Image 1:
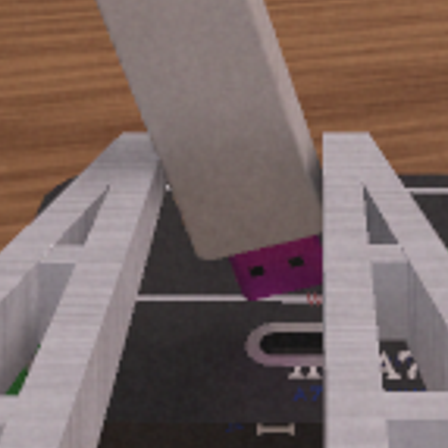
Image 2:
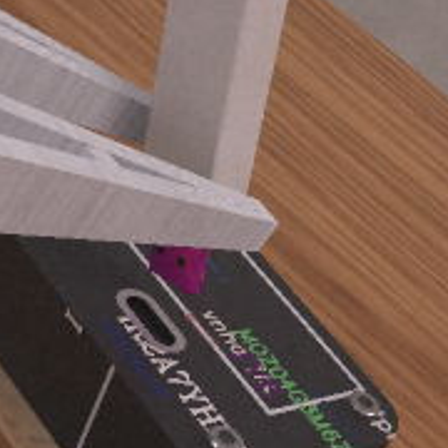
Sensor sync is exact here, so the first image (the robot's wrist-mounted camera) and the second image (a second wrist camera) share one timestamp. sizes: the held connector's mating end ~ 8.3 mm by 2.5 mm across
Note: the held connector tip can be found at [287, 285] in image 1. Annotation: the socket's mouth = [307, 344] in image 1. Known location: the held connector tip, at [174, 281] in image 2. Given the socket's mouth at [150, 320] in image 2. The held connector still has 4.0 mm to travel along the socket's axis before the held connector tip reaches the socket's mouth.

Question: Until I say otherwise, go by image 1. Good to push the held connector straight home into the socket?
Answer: Not yet. Swing the held connector's rear end 17° right, pivoting on its tip. Move the held connector 2 mm right and 3 mm to the near side. Then slide it straight in.
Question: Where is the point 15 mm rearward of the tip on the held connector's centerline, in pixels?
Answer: [238, 154]
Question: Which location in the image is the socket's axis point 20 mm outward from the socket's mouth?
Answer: [310, 163]
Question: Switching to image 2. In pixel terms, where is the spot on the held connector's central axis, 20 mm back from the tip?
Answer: [205, 113]
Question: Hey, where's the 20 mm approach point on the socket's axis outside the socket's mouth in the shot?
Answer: [211, 182]
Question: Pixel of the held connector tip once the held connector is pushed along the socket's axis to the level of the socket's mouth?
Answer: [162, 306]
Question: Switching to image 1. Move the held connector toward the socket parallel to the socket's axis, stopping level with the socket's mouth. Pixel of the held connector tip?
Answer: [287, 319]
